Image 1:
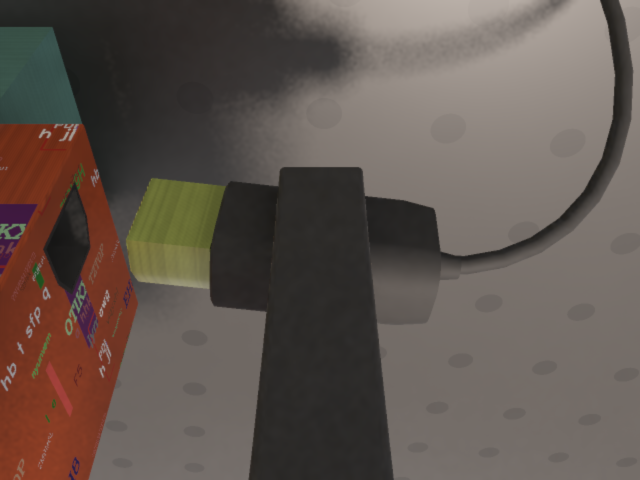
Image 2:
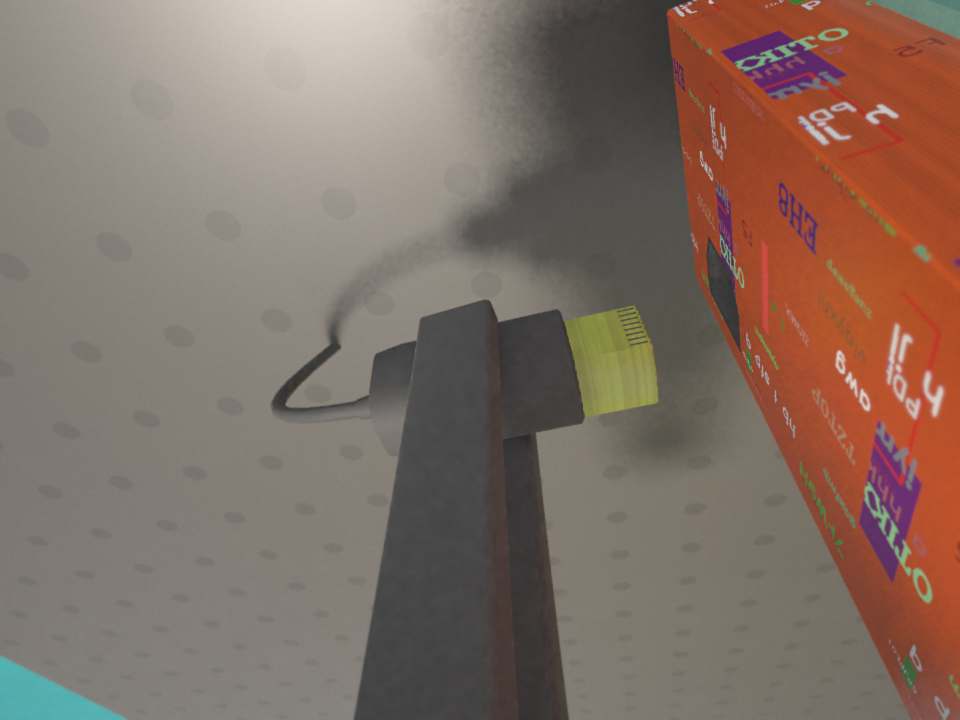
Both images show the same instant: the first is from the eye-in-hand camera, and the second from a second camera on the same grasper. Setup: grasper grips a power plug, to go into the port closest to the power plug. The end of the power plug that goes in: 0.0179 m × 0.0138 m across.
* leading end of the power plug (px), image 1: (142, 233)
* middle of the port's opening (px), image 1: (71, 243)
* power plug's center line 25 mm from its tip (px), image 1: (270, 247)
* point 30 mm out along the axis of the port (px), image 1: (215, 243)
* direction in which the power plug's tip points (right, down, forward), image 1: [-0.99, -0.11, -0.03]
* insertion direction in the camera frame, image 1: [-1.00, 0.00, 0.00]
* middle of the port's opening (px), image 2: (722, 289)
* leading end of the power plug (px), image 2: (645, 349)
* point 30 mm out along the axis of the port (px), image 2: (573, 328)
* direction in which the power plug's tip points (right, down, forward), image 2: [0.97, -0.21, -0.12]
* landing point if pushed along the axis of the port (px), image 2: (730, 328)
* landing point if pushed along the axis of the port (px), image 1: (55, 233)

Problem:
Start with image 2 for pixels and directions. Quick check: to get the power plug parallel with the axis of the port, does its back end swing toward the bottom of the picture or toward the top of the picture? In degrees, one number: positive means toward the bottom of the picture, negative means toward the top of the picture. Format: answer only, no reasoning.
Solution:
2

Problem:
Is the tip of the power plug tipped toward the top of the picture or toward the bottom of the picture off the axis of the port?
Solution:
down

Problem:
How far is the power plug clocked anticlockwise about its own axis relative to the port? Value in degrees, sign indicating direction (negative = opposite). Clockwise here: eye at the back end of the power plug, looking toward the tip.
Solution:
0

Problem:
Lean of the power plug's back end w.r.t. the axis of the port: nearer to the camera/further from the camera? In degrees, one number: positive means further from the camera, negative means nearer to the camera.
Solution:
-6

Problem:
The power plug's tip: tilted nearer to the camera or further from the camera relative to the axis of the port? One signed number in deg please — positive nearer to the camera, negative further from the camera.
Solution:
-6

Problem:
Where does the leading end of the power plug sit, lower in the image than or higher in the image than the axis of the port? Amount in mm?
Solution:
8 mm lower

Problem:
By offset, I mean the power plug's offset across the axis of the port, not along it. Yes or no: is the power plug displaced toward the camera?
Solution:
No

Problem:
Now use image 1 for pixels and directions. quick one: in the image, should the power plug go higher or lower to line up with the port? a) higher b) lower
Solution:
b

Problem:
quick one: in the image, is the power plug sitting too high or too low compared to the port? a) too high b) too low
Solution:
a

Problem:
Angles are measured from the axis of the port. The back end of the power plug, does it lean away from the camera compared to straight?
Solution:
Yes

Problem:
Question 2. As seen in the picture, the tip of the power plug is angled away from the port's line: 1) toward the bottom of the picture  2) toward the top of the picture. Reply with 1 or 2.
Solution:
2

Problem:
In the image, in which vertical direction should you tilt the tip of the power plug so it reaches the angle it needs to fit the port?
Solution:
Down
